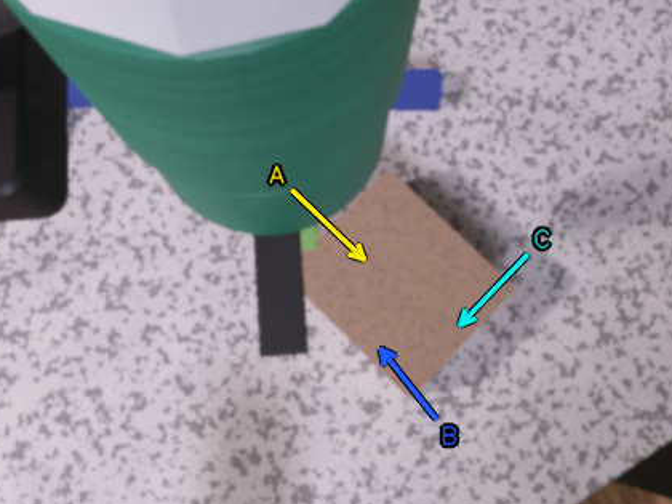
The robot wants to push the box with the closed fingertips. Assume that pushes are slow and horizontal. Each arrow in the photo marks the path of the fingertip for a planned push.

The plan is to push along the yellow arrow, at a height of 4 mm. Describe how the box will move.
It slides along with almost no turn.
